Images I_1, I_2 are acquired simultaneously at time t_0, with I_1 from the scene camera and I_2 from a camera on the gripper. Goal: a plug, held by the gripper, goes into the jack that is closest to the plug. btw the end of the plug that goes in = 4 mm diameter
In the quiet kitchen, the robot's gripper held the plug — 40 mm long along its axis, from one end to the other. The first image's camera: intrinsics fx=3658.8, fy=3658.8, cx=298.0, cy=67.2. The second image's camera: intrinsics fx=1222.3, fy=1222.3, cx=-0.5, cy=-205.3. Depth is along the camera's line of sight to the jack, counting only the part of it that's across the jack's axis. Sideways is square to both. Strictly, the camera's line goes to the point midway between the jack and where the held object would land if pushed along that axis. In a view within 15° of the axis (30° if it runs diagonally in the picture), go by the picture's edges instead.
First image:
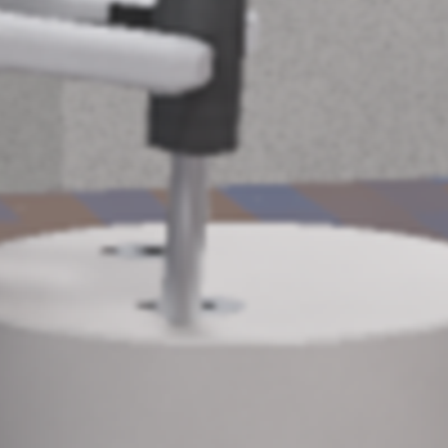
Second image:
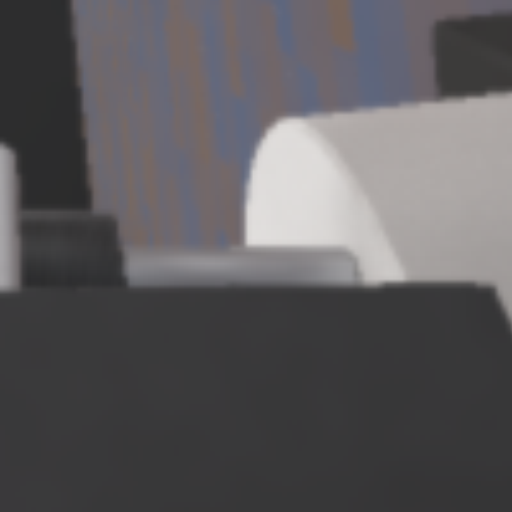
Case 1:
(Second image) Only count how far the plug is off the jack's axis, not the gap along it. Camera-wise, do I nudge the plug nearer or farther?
farther

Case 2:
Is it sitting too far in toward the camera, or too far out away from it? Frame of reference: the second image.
Too far in toward the camera

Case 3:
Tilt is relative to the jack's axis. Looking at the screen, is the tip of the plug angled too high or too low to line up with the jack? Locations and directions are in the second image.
Too low

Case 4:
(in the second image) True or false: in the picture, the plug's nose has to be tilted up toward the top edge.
True

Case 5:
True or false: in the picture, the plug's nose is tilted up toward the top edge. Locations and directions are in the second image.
False

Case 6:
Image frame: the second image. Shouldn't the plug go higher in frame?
No
